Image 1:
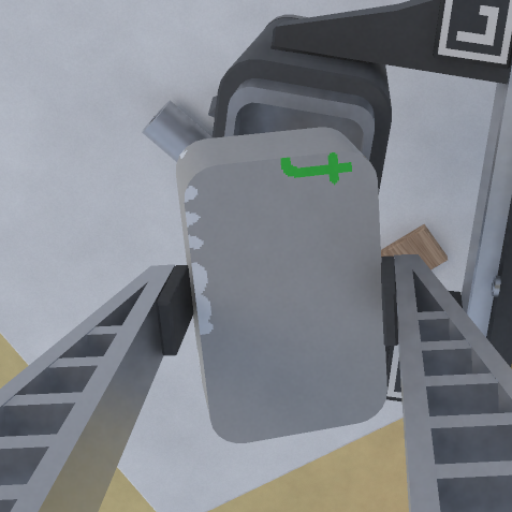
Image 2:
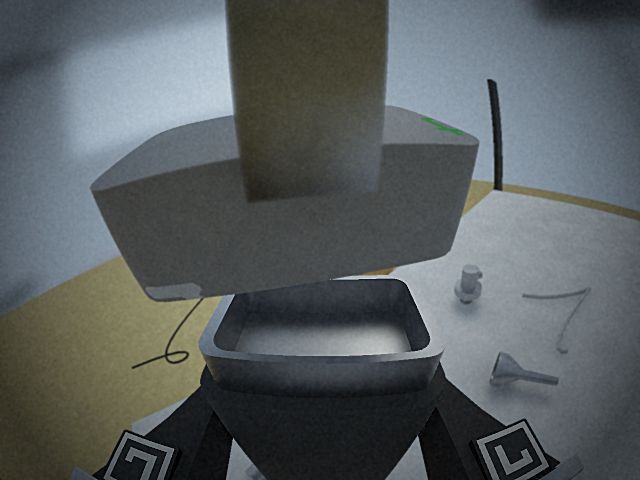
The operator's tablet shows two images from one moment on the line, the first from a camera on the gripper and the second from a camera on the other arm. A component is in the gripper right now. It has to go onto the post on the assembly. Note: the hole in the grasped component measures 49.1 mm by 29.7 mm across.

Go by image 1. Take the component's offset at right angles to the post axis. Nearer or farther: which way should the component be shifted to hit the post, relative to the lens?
Nearer
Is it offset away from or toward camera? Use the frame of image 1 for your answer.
Away
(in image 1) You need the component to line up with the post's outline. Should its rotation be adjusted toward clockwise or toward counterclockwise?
It should be adjusted toward clockwise.
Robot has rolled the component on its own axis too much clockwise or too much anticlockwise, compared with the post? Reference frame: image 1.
anticlockwise
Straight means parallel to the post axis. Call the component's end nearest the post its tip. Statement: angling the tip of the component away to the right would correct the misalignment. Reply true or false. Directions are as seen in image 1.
true
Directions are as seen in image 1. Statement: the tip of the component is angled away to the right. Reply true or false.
false
